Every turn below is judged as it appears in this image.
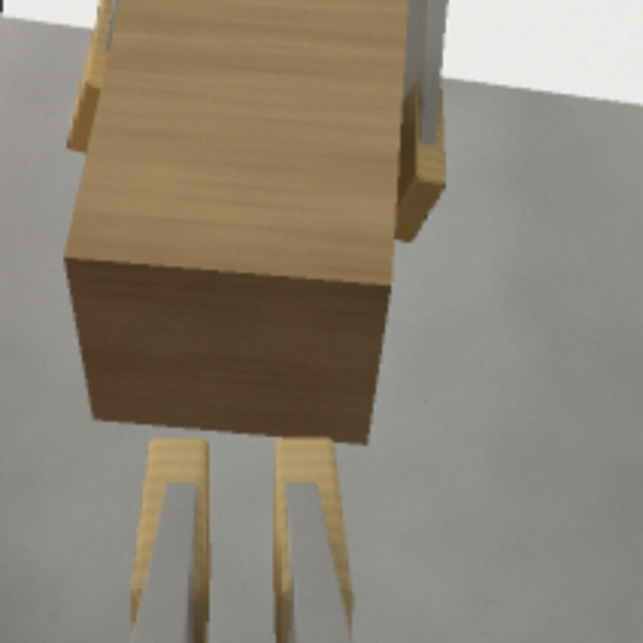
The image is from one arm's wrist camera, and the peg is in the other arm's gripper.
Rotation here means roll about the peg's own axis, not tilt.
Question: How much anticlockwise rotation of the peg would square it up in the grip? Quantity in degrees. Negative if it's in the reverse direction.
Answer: -17
